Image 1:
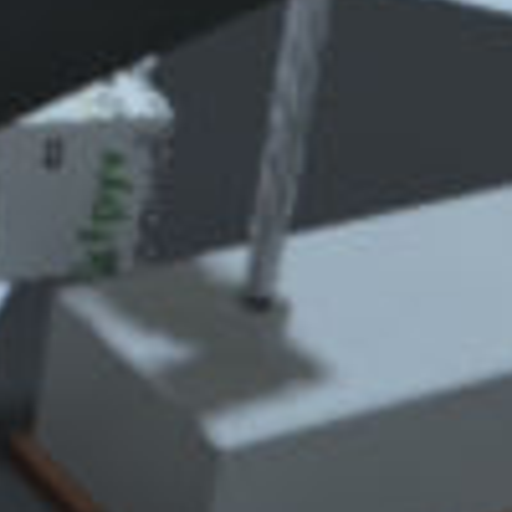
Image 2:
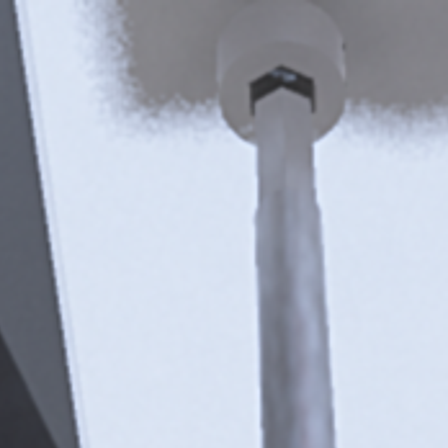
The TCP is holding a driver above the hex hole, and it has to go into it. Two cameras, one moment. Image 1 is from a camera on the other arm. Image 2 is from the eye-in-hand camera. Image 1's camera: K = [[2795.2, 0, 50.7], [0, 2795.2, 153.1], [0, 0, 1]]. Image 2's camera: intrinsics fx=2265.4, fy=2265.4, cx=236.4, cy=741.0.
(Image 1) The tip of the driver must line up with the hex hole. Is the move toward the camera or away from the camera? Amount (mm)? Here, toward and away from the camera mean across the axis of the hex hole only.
0.0 mm
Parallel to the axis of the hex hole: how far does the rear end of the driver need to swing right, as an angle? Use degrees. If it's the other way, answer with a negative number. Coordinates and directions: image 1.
0.0
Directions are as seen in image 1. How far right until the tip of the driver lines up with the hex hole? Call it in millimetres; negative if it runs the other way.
0.0
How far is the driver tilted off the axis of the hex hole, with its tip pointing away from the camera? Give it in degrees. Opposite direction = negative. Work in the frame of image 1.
0.0
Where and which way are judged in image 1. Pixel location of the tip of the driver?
[258, 289]
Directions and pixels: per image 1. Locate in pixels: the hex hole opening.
[256, 302]
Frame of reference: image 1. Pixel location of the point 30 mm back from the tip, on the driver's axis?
[303, 42]
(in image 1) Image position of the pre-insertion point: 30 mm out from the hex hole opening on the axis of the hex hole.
[300, 56]
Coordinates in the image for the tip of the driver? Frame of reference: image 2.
[283, 113]
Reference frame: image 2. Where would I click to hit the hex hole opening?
[282, 97]
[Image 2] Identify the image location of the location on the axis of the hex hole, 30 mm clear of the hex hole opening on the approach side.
[298, 438]
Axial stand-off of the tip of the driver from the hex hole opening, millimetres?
1.6 mm
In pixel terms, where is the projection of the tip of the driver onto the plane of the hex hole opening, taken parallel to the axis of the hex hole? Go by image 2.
[282, 97]
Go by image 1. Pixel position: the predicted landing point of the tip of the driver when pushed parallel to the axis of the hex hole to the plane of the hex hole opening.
[256, 302]
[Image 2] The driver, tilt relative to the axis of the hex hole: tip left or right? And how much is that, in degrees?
0.0°
